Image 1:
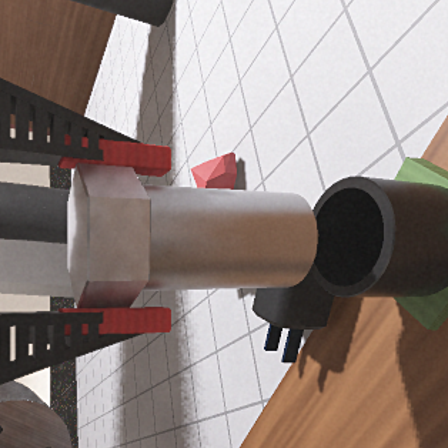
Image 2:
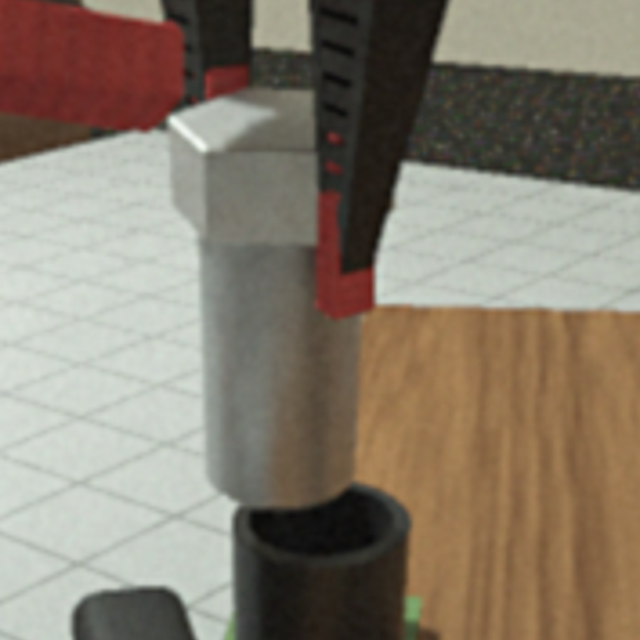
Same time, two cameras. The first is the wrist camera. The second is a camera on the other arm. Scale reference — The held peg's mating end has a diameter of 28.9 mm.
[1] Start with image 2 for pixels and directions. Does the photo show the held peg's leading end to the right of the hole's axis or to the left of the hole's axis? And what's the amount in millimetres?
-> left, 7.9 mm
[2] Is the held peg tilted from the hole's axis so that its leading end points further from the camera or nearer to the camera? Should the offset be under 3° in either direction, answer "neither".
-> neither
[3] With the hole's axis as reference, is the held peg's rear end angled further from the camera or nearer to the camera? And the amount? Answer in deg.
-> nearer, 1°
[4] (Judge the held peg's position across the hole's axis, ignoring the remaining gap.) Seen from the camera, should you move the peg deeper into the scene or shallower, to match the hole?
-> Deeper
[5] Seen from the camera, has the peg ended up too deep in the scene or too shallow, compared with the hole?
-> Too shallow
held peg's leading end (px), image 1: (291, 240)
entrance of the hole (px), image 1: (343, 237)
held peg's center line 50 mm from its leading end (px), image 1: (136, 238)
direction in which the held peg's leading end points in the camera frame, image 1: [0.95, -0.02, 0.32]
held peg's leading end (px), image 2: (280, 478)
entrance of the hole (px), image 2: (320, 519)
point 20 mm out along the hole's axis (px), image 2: (322, 426)
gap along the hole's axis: 11.7 mm
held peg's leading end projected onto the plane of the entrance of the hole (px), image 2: (279, 531)
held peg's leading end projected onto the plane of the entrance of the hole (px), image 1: (322, 241)
